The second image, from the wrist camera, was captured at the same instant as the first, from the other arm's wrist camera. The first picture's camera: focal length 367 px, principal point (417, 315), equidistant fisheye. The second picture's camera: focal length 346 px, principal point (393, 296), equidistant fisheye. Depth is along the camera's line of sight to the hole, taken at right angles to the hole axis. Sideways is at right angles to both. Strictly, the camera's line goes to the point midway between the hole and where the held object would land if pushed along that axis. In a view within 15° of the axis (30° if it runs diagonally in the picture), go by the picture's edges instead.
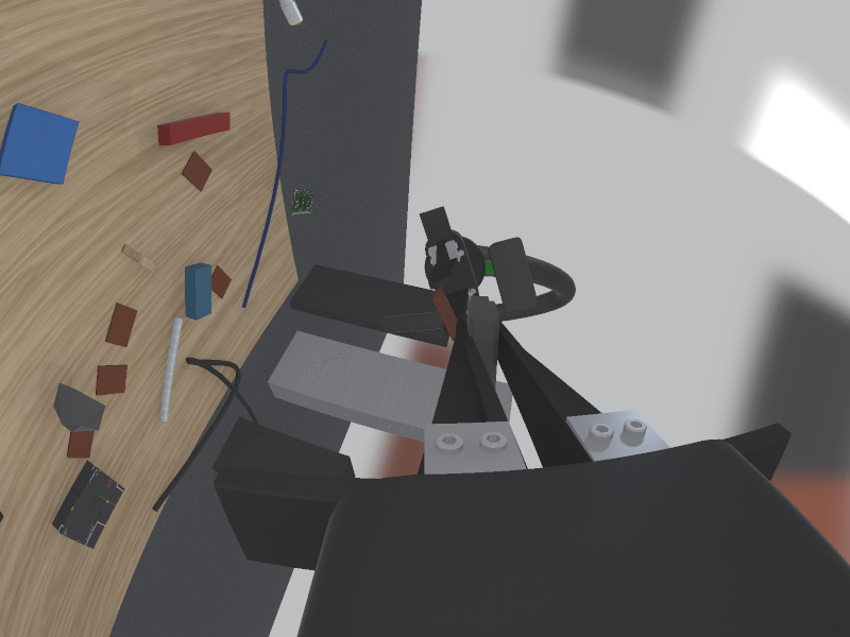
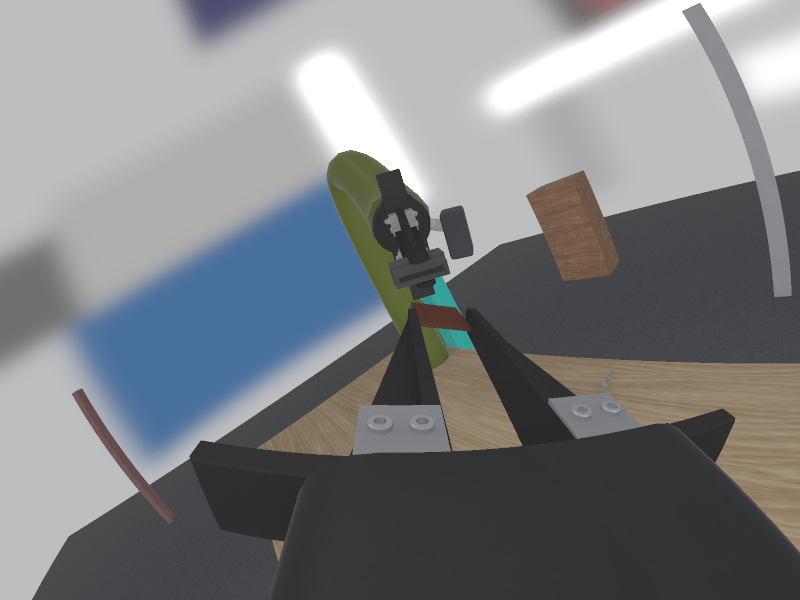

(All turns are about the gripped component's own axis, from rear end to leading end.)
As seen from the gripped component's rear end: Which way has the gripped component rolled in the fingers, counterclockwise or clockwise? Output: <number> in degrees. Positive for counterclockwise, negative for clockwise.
-8

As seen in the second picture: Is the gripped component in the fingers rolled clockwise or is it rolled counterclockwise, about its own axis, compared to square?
clockwise
